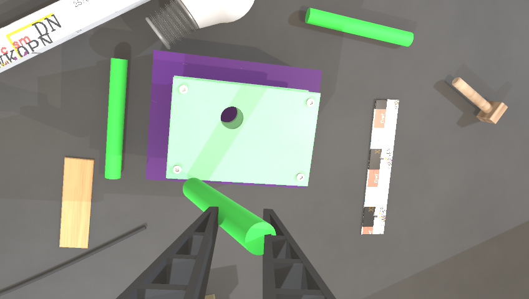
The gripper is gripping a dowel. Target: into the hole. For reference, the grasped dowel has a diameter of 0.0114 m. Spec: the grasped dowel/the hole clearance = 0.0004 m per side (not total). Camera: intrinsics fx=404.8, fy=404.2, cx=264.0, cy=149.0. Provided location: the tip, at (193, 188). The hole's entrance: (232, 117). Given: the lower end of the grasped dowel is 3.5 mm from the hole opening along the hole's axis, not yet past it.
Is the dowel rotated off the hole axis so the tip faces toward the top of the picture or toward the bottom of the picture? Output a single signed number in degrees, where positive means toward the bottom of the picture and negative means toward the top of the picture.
4.9

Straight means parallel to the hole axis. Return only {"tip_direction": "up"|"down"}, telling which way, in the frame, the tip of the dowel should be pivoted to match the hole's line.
{"tip_direction": "up"}

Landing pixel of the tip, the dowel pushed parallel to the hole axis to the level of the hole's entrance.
(193, 186)

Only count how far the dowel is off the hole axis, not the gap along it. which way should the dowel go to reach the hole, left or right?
right

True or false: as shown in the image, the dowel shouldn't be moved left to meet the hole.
True

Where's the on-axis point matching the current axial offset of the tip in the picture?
(232, 118)

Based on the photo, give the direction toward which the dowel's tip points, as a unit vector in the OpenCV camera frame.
[-0.42, -0.11, 0.90]

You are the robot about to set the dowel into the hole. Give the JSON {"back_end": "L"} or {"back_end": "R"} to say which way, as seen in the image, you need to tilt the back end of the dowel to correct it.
{"back_end": "L"}

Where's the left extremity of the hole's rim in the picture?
(220, 118)

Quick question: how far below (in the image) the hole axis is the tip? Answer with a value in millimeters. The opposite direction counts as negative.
36.7

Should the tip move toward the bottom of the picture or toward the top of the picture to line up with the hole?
up

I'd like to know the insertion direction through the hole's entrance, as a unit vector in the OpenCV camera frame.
[-0.19, -0.21, 0.96]

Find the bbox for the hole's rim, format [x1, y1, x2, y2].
[220, 106, 243, 129]

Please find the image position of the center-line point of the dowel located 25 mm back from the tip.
(206, 198)
